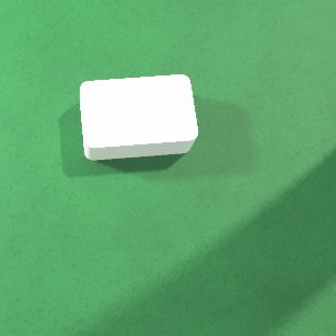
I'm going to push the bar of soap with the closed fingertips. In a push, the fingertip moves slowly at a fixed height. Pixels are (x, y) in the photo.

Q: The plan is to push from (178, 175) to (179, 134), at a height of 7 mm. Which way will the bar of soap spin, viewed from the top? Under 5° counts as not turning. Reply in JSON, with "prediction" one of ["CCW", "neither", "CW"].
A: {"prediction": "CCW"}
